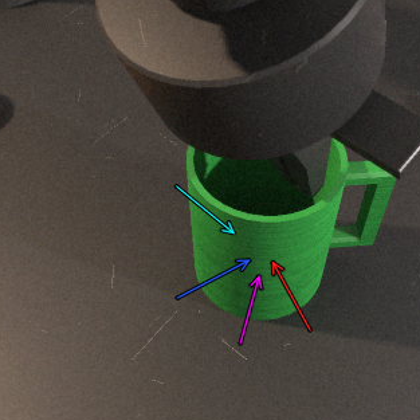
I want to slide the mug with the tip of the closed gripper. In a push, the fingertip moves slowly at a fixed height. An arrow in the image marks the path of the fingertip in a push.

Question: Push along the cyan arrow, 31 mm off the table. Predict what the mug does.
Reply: It slides, and turns counterclockwise by about 25° (seen from above).
